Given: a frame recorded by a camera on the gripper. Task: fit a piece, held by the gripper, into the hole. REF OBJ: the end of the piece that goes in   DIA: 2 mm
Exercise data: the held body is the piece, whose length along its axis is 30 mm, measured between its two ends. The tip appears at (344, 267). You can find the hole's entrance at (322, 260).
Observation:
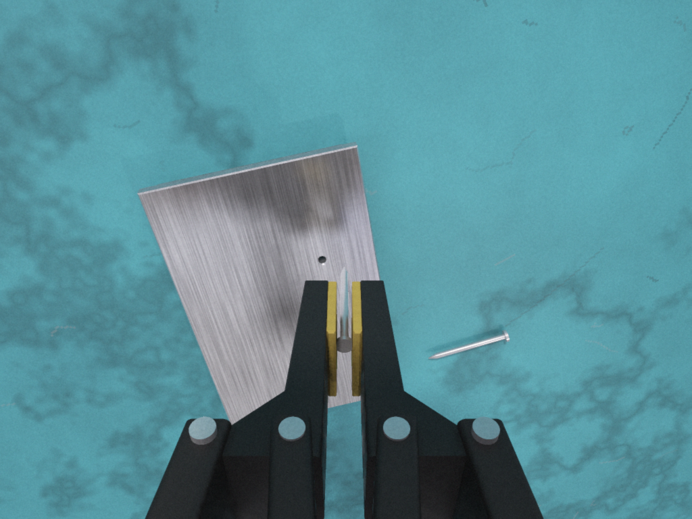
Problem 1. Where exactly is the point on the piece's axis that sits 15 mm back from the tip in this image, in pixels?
(344, 303)
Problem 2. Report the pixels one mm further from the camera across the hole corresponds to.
2.9
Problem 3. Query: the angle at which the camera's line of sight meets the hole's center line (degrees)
30
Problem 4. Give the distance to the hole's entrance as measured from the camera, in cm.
16.6 cm
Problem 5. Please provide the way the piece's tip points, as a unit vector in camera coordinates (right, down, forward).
[0.00, -0.60, 0.80]
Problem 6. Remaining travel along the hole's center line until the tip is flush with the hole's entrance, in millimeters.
15.5 mm
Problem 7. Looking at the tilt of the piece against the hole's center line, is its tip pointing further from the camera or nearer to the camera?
Nearer
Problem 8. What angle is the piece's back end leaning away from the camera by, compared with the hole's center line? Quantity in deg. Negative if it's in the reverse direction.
6
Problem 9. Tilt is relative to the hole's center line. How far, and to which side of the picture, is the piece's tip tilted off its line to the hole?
9° to the right
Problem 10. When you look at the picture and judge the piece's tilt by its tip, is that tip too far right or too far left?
The tip is too far right.
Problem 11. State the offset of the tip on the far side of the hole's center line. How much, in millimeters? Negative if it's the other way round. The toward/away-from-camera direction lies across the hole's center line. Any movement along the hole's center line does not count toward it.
-5.3
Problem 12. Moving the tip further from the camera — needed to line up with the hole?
Yes
